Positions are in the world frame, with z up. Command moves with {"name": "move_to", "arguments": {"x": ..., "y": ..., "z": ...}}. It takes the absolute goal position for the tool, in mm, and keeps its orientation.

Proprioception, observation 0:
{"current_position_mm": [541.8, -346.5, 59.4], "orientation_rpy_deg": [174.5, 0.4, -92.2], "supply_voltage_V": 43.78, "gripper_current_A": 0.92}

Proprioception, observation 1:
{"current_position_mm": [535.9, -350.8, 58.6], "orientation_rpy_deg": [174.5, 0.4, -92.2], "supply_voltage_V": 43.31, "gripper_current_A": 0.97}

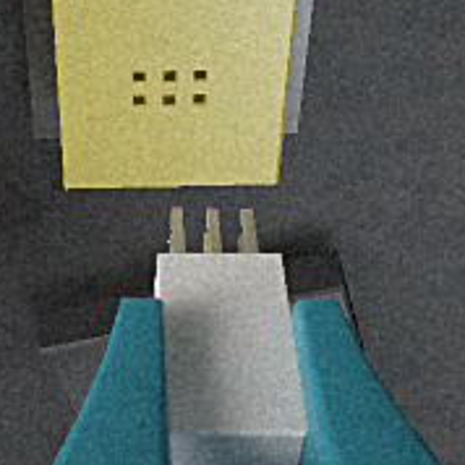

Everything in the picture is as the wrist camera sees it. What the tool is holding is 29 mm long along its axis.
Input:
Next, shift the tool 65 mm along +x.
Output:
{"name": "move_to", "arguments": {"x": 600.9, "y": -350.8, "z": 58.6}}
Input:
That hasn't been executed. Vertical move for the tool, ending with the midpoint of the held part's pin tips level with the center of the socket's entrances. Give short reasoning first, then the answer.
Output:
Now at [535.9, -350.8, 58.6]
Move by [0.0, 0.0, -23.9]
x: 535.9 + 0.0 = 535.9
y: -350.8 + 0.0 = -350.8
z: 58.6 - 23.9 = 34.7
Final answer: {"name": "move_to", "arguments": {"x": 535.9, "y": -350.8, "z": 34.7}}
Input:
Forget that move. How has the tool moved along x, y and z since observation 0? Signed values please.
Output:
[-5.9, -4.3, -0.8]
